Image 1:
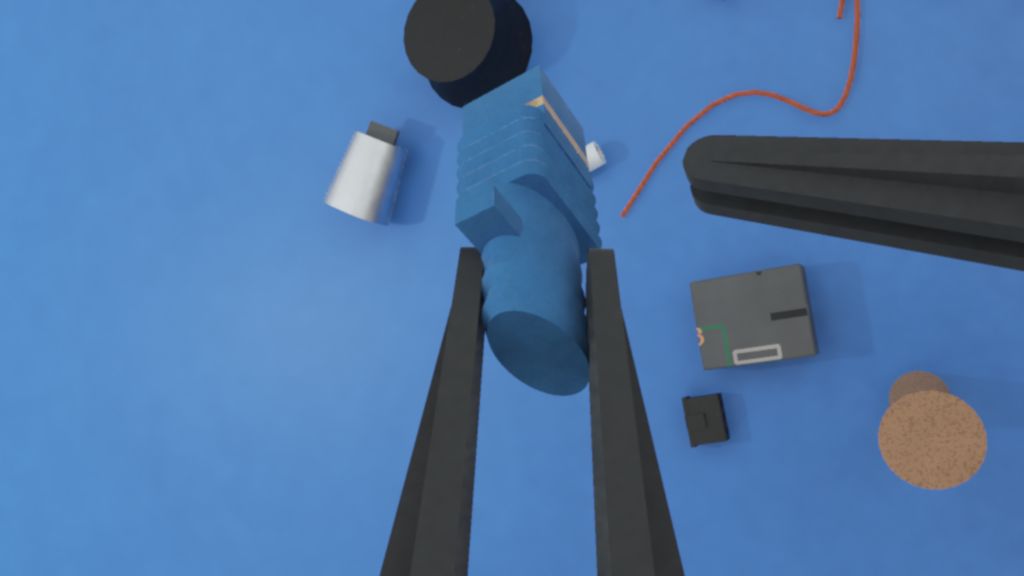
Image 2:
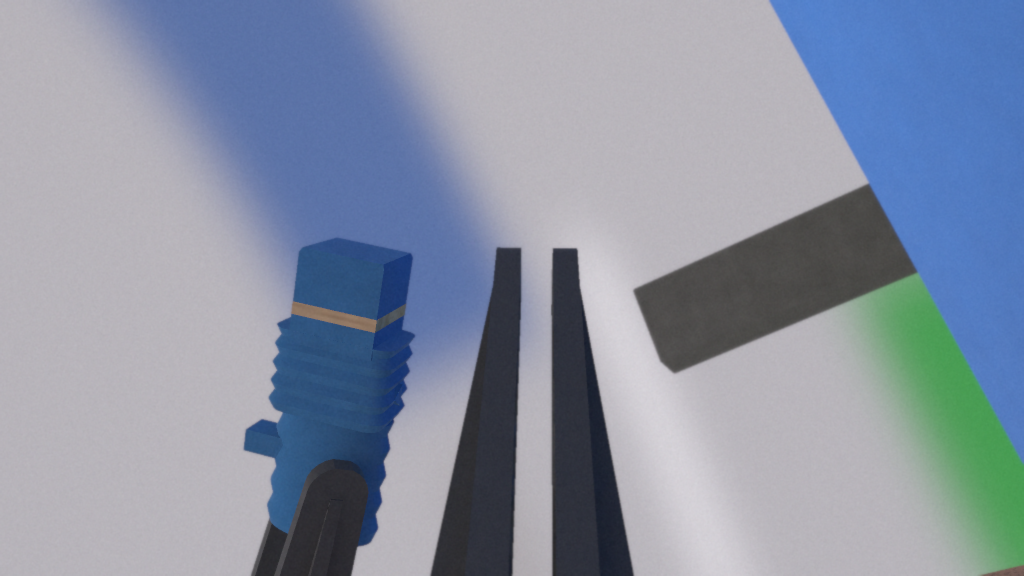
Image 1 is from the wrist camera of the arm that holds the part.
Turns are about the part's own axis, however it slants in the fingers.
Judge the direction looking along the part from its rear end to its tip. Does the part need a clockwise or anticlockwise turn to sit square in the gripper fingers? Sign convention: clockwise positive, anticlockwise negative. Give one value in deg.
31
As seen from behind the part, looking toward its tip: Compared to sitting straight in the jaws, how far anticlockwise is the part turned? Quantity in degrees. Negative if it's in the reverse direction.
31
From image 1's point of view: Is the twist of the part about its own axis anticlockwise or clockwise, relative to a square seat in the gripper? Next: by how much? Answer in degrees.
31 degrees anticlockwise
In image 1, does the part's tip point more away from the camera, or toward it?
away
